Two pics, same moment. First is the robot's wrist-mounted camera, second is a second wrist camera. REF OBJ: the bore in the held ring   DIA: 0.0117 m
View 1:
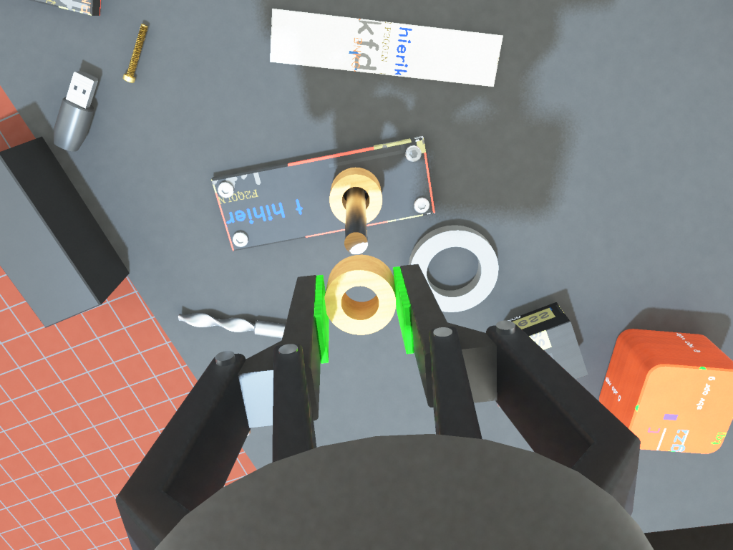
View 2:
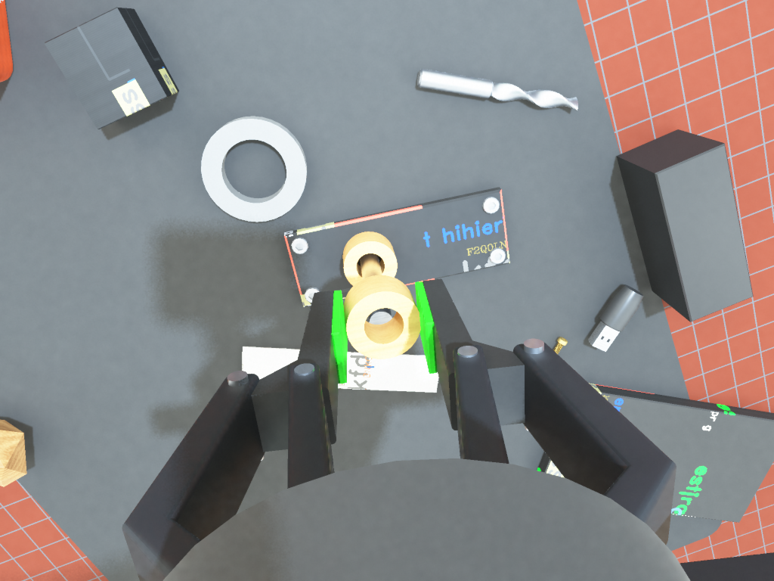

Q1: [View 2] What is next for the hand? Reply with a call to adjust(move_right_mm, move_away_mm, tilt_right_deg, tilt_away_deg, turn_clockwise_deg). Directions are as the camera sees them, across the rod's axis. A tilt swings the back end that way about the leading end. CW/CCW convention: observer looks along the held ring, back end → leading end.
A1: adjust(-0.1, 10.8, -2, 0, 0)

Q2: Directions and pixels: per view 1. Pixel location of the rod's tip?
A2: (356, 243)

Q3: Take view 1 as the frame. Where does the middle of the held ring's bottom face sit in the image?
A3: (361, 285)

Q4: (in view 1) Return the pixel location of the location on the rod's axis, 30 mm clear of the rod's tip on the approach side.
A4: (356, 279)

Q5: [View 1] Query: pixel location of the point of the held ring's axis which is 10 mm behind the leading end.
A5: (360, 299)

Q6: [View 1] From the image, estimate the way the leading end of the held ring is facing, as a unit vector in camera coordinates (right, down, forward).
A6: [0.03, -0.40, 0.92]

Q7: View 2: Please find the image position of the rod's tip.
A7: (381, 322)

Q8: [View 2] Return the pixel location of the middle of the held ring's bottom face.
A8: (378, 307)

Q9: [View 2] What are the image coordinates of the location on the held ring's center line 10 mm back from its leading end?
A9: (382, 321)

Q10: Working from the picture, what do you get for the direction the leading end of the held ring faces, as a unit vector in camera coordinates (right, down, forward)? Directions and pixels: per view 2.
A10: [-0.14, -0.39, 0.91]

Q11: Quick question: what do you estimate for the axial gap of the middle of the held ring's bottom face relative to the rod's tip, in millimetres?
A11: 11.3 mm

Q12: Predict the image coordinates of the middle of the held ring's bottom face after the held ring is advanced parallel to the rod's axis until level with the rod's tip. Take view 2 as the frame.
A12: (375, 293)

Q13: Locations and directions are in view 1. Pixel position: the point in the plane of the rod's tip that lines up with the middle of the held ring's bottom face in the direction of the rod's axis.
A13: (361, 272)

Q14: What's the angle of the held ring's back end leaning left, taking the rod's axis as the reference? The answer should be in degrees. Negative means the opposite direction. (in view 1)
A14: 2

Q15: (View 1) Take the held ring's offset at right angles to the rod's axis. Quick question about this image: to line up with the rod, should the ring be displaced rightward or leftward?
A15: It should be displaced leftward.

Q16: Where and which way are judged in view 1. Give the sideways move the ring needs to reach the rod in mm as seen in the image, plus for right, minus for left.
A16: -1.6 mm
